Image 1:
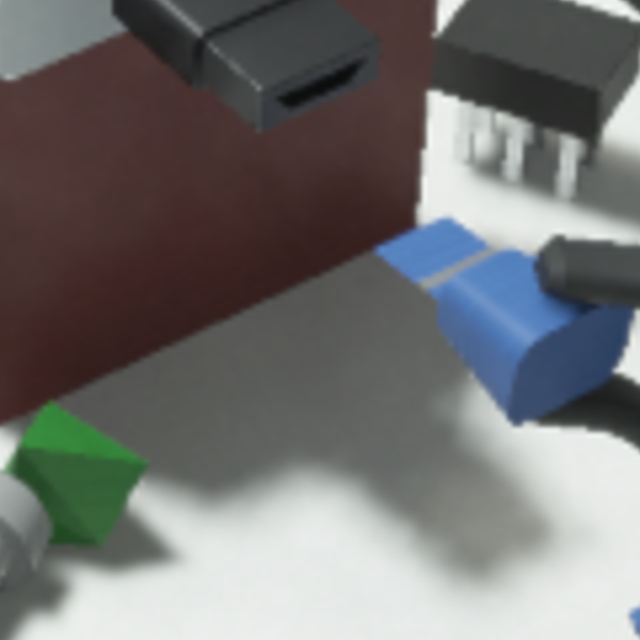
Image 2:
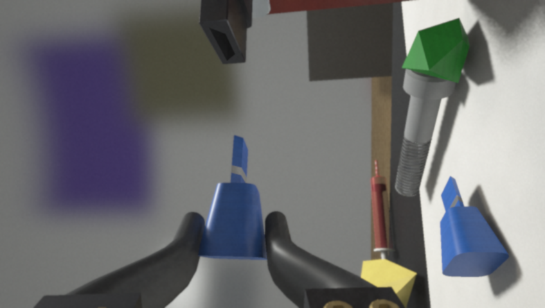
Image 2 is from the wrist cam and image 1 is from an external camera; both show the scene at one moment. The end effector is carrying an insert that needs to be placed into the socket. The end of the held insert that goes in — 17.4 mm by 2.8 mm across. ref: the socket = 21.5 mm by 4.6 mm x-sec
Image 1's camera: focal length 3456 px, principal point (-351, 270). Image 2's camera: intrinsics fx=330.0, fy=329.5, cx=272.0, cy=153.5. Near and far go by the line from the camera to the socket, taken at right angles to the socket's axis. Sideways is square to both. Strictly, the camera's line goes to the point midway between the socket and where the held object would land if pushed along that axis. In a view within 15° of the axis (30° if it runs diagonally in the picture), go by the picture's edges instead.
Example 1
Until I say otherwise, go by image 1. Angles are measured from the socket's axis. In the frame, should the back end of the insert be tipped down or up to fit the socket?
down

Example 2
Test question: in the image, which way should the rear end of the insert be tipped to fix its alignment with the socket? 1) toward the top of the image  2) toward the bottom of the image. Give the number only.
2

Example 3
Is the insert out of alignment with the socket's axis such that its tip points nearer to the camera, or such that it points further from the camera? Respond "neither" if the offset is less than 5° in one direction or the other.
neither

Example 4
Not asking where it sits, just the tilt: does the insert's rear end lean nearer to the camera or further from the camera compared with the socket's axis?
further

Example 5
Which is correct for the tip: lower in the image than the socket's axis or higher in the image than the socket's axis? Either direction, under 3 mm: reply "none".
lower

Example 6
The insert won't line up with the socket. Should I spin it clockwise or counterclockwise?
Spin it 4.8° counterclockwise.

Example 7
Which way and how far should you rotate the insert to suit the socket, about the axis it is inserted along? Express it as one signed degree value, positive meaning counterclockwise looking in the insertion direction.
+4.8°
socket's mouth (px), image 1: (321, 86)
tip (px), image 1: (409, 237)
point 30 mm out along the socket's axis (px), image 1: (426, 178)
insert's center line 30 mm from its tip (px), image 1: (533, 331)
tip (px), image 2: (242, 143)
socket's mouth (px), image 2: (224, 45)
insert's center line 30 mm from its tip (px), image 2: (236, 229)
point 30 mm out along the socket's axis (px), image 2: (220, 122)
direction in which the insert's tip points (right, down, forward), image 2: [0.03, -0.94, 0.33]
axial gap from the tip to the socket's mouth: 35.6 mm
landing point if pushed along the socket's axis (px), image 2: (245, 55)
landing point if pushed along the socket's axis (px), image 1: (284, 127)

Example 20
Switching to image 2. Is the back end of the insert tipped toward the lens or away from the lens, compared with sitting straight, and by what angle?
Toward the lens, 4.1°

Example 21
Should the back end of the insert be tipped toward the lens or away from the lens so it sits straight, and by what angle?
Away from the lens, 4.1°
